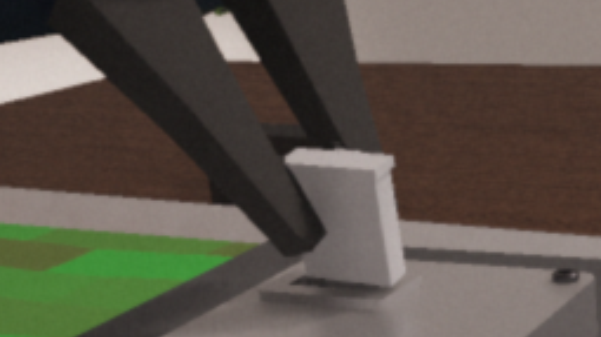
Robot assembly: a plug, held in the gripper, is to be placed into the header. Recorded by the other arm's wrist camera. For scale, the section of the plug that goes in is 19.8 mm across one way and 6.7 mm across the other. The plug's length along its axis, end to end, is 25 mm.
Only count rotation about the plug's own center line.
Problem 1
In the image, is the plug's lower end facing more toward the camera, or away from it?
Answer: Away

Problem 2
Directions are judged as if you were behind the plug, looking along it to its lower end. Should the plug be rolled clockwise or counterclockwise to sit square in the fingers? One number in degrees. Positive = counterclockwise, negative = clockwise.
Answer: -20

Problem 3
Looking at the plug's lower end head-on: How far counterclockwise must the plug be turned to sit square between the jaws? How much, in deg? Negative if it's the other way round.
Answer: 20
